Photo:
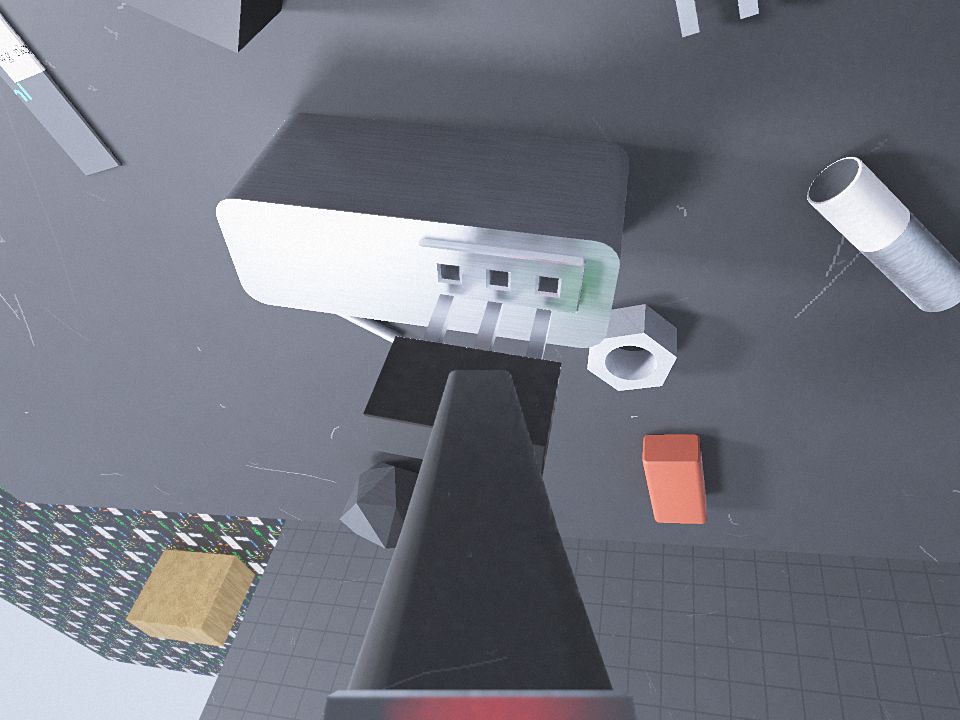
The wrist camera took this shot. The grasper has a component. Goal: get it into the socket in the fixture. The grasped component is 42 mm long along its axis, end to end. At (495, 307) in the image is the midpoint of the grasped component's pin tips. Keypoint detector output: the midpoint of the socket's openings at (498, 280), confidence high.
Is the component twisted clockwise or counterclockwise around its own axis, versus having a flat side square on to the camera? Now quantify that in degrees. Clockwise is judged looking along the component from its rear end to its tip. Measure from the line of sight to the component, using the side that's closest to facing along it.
11° counterclockwise

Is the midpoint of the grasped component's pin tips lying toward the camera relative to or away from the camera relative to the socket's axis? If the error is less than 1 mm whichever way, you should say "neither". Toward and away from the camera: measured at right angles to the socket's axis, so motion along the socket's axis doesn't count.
away

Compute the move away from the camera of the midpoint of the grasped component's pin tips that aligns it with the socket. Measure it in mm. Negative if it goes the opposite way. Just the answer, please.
-6

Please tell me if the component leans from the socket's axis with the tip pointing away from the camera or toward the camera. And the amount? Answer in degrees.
1° toward
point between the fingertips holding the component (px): (479, 411)
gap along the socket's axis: 3 mm
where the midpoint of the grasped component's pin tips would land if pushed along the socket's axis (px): (497, 299)
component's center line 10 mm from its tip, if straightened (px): (487, 336)
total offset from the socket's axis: 6 mm
